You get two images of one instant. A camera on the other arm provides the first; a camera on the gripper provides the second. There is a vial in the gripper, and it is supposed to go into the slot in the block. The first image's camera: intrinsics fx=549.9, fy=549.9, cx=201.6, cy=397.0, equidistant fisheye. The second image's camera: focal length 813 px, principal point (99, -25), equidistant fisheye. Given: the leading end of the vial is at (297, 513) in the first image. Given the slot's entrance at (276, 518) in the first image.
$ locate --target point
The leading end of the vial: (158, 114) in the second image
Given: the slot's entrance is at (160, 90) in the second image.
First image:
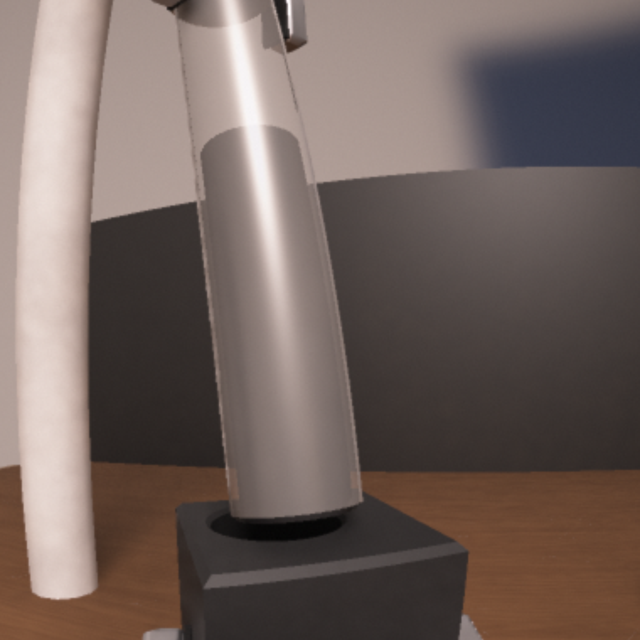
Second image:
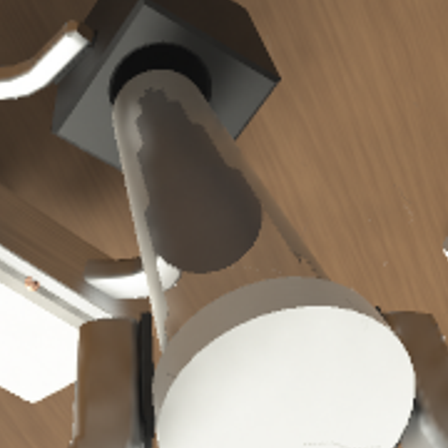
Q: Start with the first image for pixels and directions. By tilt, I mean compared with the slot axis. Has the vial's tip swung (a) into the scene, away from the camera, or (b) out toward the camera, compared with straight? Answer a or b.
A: b
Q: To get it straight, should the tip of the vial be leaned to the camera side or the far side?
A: Lean it 9° to the far side.
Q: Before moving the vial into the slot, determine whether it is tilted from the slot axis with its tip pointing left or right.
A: right
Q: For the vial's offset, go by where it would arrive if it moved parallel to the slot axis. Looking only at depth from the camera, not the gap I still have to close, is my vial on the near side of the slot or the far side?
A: It's on the near side.
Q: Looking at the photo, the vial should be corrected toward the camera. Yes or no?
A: No
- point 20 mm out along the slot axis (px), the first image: (273, 400)
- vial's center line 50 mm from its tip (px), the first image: (260, 219)
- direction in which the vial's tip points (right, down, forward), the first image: [0.10, 0.99, -0.11]
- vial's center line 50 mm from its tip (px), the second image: (191, 189)
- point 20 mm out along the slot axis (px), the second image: (165, 128)
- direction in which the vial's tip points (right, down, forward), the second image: [-0.04, -0.09, 0.99]
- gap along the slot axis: 1.9 mm
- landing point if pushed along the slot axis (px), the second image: (158, 110)
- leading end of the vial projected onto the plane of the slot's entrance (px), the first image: (297, 525)
